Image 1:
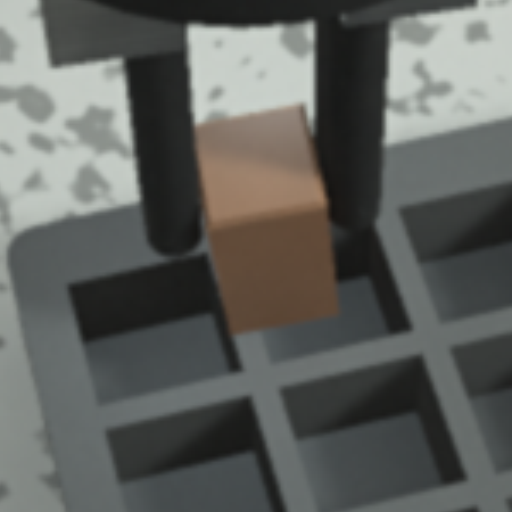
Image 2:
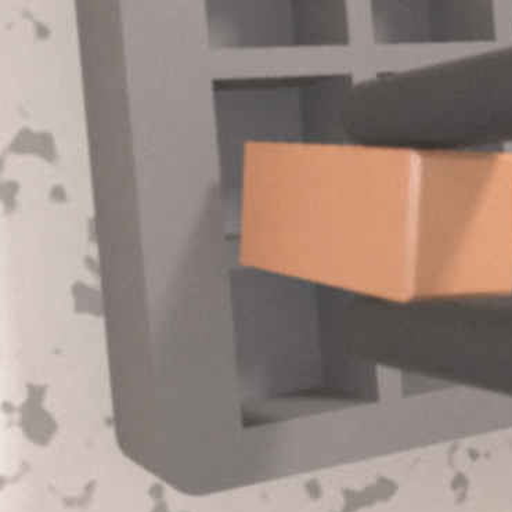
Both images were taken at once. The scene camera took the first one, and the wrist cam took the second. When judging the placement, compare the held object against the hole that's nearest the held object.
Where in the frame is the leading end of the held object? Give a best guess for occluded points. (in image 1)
(276, 278)
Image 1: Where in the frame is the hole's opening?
(322, 287)
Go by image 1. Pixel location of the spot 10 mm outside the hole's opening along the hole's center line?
(322, 257)
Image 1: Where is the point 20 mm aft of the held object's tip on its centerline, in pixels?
(267, 229)
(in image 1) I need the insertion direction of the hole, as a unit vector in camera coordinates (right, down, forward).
[0.03, 0.51, 0.86]
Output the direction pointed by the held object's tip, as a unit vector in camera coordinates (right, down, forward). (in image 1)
[0.09, 0.38, 0.92]
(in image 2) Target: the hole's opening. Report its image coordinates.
(290, 154)
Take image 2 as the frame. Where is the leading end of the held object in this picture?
(290, 202)
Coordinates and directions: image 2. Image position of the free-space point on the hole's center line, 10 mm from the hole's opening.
(318, 151)
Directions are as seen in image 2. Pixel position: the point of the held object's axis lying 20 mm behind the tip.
(362, 212)
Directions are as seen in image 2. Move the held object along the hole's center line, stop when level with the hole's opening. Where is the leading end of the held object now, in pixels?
(282, 203)
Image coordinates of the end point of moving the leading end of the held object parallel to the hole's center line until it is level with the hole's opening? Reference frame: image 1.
(276, 287)
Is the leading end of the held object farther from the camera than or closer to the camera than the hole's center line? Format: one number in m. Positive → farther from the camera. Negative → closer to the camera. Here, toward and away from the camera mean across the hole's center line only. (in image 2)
-0.0023
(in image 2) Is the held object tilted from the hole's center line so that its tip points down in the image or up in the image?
Up
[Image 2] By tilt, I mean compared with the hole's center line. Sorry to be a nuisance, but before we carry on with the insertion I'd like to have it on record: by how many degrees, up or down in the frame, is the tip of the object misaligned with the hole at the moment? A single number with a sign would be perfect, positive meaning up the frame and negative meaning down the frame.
+5.6°
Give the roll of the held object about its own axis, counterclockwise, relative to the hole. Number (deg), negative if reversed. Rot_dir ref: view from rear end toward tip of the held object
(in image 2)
-5.4
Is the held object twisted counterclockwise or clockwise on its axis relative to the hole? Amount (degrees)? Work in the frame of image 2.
5.4° clockwise
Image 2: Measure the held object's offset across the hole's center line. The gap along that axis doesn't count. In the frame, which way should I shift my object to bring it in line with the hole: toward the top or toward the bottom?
top
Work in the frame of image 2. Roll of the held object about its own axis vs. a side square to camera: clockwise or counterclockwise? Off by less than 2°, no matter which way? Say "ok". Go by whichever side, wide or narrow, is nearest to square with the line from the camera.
Counterclockwise
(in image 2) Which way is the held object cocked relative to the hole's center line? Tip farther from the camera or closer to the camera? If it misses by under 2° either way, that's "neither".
Closer
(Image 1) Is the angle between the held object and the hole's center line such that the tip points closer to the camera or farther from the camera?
Farther
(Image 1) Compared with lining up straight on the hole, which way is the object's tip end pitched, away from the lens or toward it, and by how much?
Away from the lens, 7.8°
